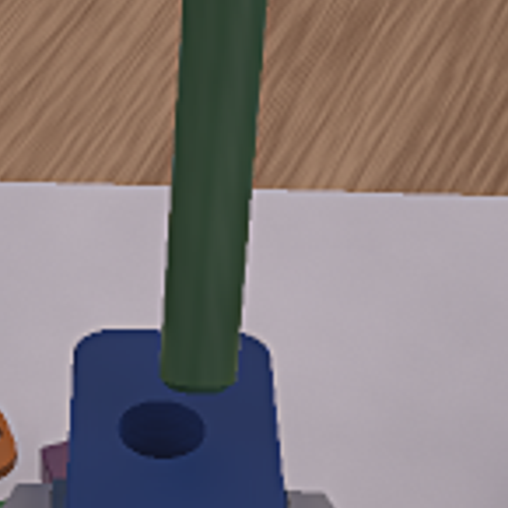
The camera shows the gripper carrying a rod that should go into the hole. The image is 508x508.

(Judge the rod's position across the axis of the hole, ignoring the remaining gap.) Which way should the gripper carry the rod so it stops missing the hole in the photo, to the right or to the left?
It should carry it to the left.

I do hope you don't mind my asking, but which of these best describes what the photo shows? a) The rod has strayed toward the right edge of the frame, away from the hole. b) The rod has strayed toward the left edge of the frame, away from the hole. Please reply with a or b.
a

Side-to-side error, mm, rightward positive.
2 mm

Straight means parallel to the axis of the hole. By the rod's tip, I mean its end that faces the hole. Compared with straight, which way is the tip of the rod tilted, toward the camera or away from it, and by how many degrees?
Toward the camera, 27°

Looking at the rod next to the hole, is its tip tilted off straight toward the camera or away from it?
Its tip is tilted off toward the camera.
